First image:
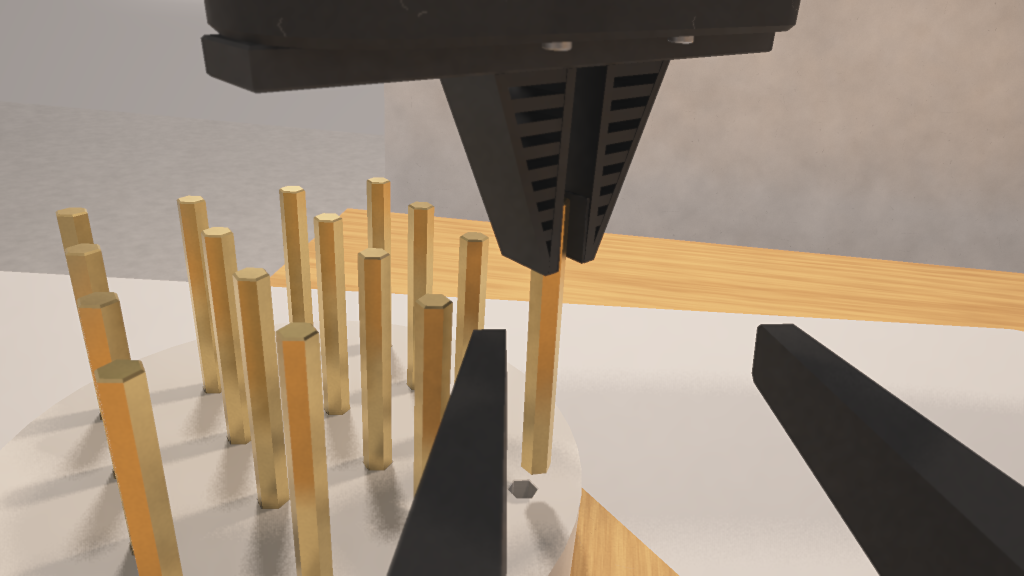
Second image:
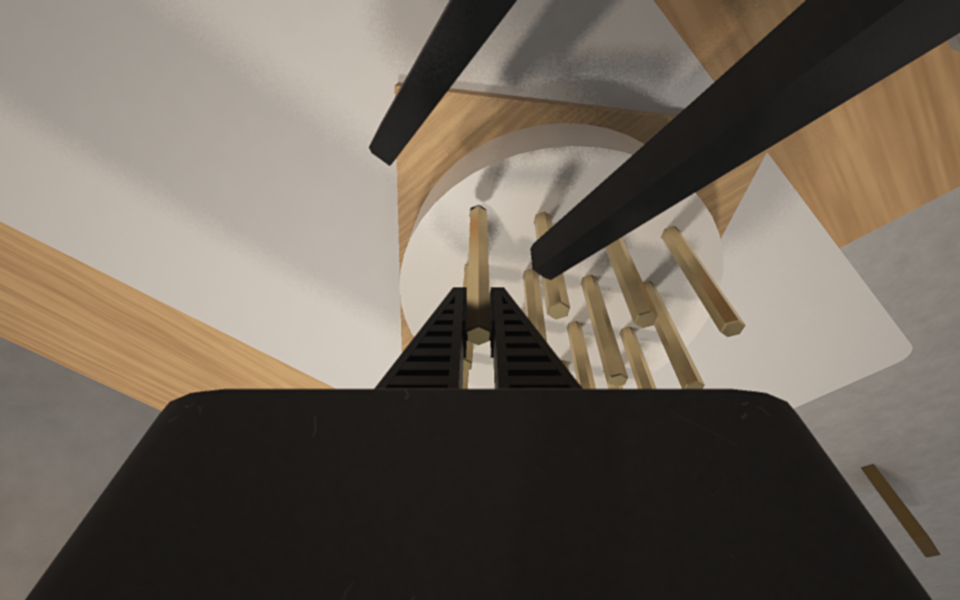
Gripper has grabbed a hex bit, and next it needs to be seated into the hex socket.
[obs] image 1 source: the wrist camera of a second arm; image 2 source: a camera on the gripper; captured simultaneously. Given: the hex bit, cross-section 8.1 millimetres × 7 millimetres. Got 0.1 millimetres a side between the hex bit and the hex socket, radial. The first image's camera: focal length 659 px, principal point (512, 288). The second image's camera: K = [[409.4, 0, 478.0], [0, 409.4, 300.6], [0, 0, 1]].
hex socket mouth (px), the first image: (523, 488)
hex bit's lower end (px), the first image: (535, 466)
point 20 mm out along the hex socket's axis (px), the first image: (528, 429)
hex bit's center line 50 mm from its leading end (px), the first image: (546, 299)
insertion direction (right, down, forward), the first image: [-0.07, 0.91, 0.41]
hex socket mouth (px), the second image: (477, 213)
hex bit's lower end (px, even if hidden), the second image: (478, 214)
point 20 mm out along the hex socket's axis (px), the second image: (475, 234)
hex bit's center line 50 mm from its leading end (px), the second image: (478, 284)
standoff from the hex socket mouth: 11.2 mm
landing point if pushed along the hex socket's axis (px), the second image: (479, 203)
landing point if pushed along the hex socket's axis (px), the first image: (532, 499)

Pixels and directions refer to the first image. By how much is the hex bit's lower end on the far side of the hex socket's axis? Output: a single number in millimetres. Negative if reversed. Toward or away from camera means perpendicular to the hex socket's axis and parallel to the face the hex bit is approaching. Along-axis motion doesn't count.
-3.8

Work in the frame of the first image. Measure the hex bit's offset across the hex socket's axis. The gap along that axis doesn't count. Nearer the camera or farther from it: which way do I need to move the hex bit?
Farther from it.

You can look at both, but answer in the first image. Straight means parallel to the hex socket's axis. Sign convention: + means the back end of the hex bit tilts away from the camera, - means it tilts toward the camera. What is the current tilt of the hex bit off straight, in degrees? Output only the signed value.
-2

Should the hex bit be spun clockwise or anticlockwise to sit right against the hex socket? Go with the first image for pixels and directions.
clockwise

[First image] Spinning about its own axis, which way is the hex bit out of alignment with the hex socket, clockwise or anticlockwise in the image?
It's out anticlockwise.

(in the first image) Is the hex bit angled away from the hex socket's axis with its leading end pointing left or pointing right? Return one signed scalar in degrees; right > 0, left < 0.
2

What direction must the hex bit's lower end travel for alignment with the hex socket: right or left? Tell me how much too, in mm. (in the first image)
left, 2.9 mm
